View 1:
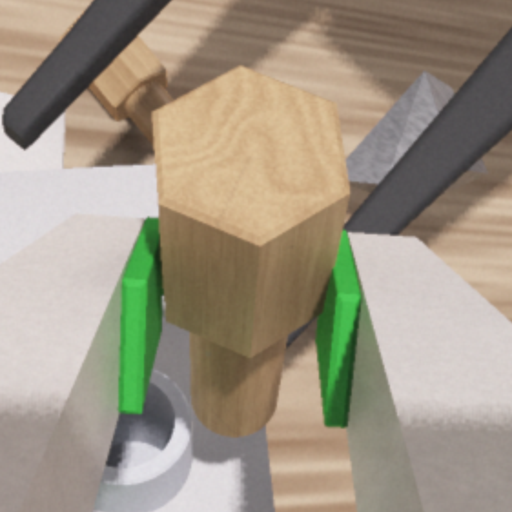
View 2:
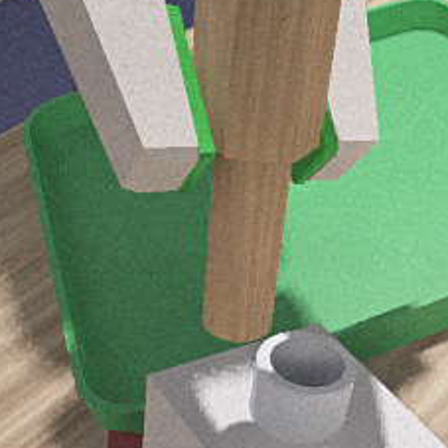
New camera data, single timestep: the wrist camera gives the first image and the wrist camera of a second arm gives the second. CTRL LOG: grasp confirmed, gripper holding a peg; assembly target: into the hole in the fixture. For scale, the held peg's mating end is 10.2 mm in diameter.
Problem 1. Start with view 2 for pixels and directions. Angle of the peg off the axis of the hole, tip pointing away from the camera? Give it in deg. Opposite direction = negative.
-4
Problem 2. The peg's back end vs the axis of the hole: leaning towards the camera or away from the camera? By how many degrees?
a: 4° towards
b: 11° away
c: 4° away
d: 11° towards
c
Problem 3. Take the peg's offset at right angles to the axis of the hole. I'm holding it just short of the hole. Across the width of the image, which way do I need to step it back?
To the right.
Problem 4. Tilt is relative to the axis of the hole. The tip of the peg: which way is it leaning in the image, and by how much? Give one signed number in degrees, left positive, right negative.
-2°
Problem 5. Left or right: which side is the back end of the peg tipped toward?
Left
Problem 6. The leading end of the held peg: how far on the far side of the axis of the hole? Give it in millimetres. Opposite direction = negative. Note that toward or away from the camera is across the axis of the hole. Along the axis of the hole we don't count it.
-6.3
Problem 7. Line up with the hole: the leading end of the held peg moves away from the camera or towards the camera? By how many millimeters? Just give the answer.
away, 6.3 mm
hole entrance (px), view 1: (124, 421)
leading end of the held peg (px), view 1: (234, 396)
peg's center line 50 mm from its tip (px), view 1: (249, 149)
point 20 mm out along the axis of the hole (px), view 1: (114, 342)
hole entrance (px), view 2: (307, 361)
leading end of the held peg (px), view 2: (237, 322)
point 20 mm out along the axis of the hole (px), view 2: (328, 262)
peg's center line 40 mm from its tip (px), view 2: (264, 56)
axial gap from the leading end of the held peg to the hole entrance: 10.4 mm
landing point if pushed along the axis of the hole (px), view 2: (229, 373)
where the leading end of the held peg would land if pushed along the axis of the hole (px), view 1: (231, 434)
